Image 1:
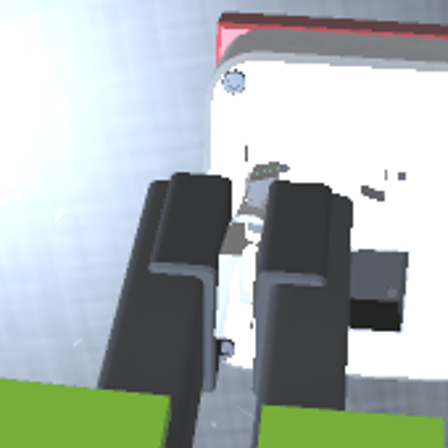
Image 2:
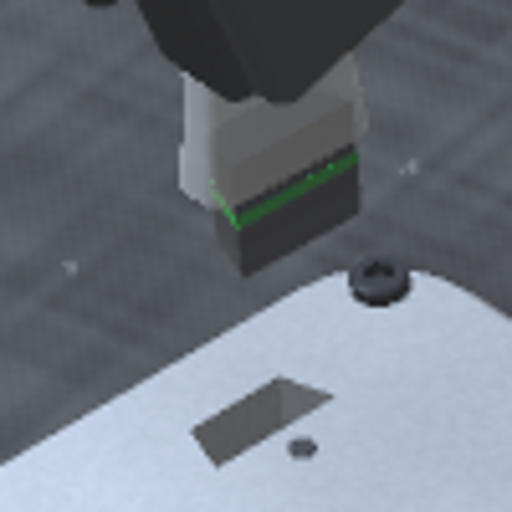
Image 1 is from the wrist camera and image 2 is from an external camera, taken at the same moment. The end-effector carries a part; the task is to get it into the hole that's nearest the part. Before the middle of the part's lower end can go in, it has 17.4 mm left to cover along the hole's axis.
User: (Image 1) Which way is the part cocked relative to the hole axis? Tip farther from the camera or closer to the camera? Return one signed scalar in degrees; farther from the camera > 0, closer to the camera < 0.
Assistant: 0
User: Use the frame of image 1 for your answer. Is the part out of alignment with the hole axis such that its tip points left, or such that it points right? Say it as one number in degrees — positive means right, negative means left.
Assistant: 1
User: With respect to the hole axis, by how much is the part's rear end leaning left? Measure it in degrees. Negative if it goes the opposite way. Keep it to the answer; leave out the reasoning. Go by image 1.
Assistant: 1
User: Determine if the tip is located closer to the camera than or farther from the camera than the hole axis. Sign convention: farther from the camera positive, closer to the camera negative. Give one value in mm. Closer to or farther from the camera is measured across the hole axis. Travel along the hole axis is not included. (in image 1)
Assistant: -2
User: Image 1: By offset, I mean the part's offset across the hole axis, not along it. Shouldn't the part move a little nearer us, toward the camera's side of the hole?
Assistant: No
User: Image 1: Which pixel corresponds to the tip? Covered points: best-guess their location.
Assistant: (265, 188)
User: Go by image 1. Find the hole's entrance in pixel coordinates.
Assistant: (256, 166)
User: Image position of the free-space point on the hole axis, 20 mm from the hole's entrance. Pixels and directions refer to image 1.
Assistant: (248, 202)
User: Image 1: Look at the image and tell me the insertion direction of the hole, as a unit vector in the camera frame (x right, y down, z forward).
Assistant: [0.07, -0.27, 0.96]
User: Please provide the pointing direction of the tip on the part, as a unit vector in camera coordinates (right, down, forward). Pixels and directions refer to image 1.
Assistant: [0.10, -0.26, 0.96]
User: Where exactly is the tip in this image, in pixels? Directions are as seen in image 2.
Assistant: (282, 234)
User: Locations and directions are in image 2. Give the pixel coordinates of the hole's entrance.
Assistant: (255, 417)
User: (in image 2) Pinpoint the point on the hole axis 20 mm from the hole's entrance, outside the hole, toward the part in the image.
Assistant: (235, 198)
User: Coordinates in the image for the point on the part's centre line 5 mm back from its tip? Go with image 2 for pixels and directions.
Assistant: (277, 177)
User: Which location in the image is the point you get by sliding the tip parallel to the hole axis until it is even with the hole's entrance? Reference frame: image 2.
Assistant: (299, 423)
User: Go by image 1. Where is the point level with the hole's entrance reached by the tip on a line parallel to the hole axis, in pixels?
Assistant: (271, 158)
